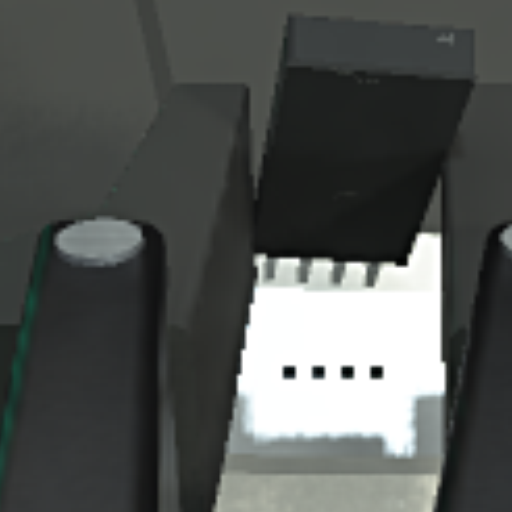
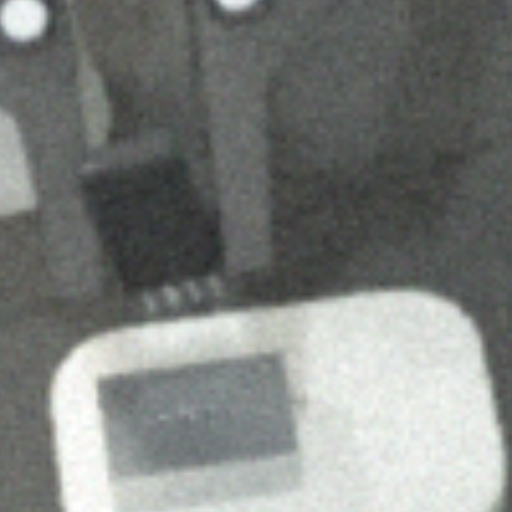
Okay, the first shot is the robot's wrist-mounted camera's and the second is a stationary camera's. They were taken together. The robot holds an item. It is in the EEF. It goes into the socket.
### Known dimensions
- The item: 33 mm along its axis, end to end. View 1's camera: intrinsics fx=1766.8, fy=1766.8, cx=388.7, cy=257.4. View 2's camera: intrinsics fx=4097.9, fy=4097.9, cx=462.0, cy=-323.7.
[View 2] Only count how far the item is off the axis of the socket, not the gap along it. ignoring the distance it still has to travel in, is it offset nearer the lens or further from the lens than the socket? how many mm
nearer the lens, 0.8 mm
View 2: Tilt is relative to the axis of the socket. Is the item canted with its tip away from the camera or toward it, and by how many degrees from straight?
Tip away from the camera, 7°
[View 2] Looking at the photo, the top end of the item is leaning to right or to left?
left
